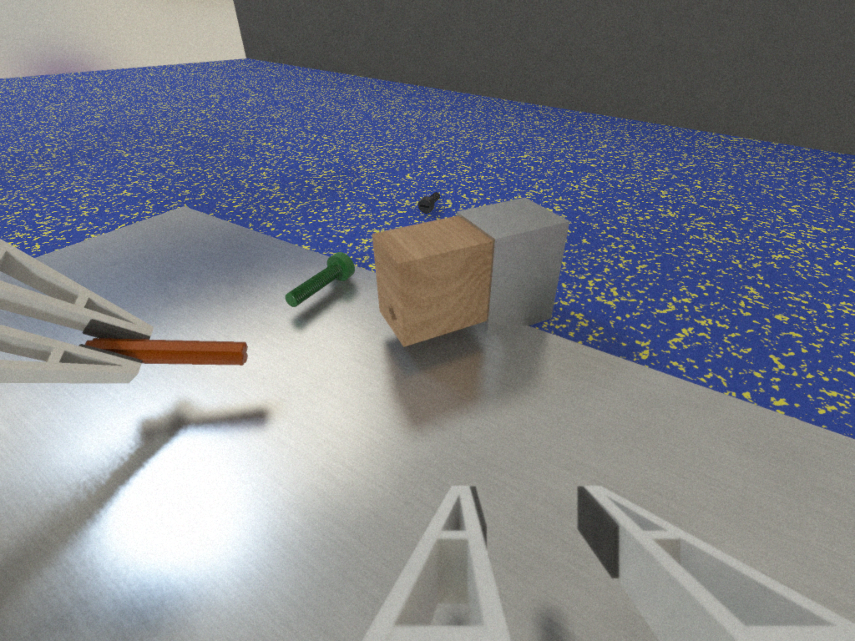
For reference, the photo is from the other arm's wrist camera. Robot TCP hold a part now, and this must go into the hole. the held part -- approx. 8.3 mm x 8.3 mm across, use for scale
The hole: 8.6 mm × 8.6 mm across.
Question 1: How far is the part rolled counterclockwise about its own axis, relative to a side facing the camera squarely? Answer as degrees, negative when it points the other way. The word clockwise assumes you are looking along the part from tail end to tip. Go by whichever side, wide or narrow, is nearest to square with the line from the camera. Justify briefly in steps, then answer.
Across its tip, its midline runs from (243, 363) to (247, 344)
Square to the camera, that would run from (244, 364) to (246, 342)
So it's rolled about 30° counterclockwise
Answer: 30
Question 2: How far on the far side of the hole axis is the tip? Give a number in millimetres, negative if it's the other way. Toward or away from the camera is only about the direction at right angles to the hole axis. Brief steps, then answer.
Tip at (245, 353), hole at (392, 314)
Gap along the axis ≈ 59.2 mm
Pushed straight in, it lands at (390, 312)
Its miss has a component of 1.8 px away from the camera
Scale that way ≈ 0.63 px/mm
Offset = 1.8 / 0.63 = 2.9 mm
Answer: 2.9
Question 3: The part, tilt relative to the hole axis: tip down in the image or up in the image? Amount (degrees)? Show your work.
Tip at (245, 353)
30 mm back along its center line: (160, 351)
If it were straight, that would be at (157, 378)
The difference has a component of 25.2 px up in the image
At about 2.76 px/mm, that's 25.2 / 2.76 = 9.1 mm
Its tail end leans asin(9.1 / 30) = 18° that way, so its tip points down in the image
Answer: 18° down
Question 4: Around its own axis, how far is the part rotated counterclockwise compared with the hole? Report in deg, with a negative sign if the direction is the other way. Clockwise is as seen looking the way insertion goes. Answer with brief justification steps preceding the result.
Across its tip, its midline runs from (243, 363) to (247, 344)
Matched to the hole, that would run from (242, 360) to (248, 346)
So it's rolled about 20° clockwise
Answer: -20
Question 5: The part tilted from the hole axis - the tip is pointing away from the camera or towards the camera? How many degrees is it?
13° towards
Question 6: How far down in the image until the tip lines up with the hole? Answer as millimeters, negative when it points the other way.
0.7
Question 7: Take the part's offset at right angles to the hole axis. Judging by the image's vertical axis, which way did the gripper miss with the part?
Up
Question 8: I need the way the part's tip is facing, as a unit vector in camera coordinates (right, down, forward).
[0.99, 0.03, 0.13]
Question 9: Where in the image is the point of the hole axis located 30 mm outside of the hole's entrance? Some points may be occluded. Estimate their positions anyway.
(322, 333)
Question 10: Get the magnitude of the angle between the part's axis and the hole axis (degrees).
22
